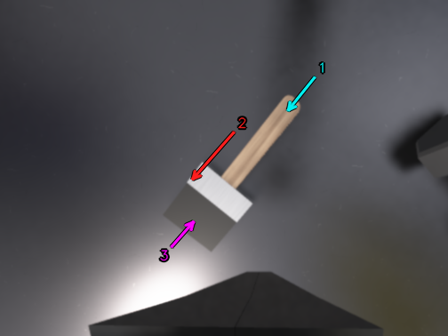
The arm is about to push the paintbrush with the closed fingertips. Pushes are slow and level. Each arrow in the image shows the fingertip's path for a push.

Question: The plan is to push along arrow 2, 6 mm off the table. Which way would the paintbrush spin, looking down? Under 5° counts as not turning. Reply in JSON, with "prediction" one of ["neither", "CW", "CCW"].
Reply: {"prediction": "CCW"}
